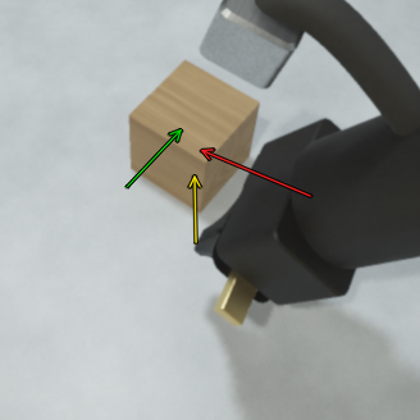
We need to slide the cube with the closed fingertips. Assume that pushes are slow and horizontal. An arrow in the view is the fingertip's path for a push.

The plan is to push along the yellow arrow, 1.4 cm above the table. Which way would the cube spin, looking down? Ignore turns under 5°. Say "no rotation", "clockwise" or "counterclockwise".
counterclockwise
